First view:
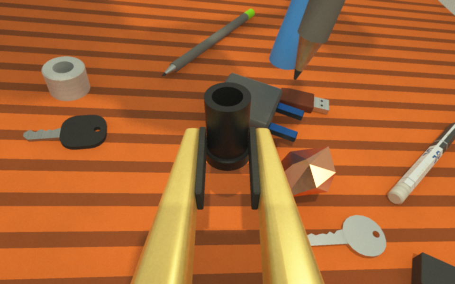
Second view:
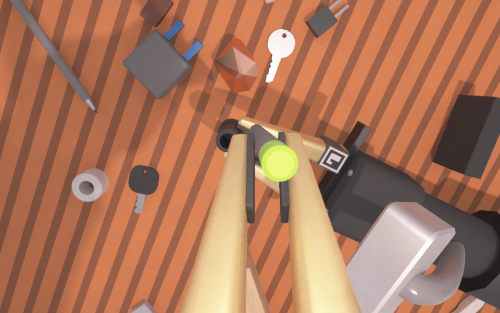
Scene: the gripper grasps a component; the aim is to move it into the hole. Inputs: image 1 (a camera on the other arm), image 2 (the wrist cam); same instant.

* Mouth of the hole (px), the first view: [227, 96]
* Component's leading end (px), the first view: [294, 78]
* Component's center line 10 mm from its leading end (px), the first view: [307, 47]
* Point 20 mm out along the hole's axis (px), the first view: [227, 43]
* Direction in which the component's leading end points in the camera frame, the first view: [-0.19, 0.69, 0.70]
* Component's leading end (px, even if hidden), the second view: [255, 129]
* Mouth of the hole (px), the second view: [227, 141]
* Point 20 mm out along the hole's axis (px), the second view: [224, 149]
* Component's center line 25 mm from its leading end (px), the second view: [257, 132]
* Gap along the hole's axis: 15.7 mm
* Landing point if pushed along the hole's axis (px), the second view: [256, 124]
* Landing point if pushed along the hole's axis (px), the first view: [287, 119]

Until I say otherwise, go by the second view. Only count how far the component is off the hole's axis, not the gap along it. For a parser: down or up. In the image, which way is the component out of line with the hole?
up

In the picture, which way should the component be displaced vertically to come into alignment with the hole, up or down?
Down

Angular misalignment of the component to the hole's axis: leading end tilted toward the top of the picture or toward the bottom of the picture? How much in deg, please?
10 degrees down

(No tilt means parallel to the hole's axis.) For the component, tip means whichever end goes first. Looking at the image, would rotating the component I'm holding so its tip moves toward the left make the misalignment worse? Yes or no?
Yes

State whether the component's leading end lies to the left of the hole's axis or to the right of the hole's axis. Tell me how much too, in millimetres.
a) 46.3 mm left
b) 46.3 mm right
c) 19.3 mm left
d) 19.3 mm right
d

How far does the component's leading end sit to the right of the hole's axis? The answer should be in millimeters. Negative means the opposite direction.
19.3

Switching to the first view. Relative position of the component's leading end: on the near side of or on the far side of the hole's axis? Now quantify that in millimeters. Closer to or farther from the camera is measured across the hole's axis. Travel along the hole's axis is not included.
9.7 mm to the near side

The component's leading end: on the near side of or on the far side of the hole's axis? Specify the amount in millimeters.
9.7 mm to the near side
